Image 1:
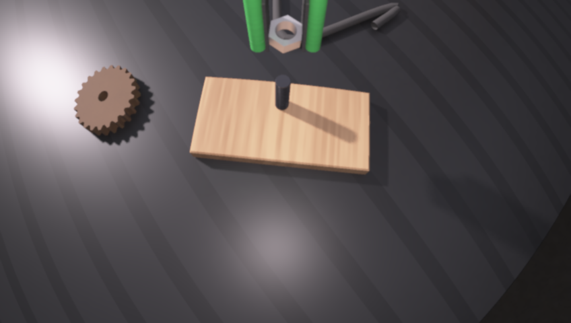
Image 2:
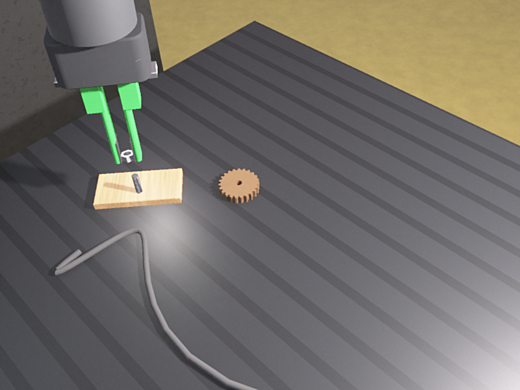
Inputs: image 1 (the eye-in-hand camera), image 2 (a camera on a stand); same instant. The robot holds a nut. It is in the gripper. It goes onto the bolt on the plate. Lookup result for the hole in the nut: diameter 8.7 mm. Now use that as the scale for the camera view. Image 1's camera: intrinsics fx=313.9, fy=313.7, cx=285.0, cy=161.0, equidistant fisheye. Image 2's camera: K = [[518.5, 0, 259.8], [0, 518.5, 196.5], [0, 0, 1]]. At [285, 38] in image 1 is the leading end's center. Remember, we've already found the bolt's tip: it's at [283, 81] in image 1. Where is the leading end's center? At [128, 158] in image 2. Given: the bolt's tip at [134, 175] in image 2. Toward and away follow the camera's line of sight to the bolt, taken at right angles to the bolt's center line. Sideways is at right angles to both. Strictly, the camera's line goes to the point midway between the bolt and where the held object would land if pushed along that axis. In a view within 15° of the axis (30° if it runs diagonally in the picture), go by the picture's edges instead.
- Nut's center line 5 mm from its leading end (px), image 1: [285, 32]
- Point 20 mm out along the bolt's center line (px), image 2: [130, 162]
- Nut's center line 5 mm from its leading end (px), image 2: [127, 154]
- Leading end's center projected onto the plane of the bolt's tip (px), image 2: [134, 177]
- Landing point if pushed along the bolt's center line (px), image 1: [283, 74]

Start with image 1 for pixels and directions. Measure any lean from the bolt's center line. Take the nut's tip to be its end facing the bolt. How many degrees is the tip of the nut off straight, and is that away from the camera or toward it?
11°, away from the camera

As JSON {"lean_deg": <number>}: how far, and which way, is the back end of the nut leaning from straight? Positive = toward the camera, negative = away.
{"lean_deg": 11}

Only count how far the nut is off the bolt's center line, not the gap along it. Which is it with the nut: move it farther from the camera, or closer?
Move it closer to the camera, 3.9 mm.

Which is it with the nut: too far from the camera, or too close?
Too far from the camera, 3.9 mm.
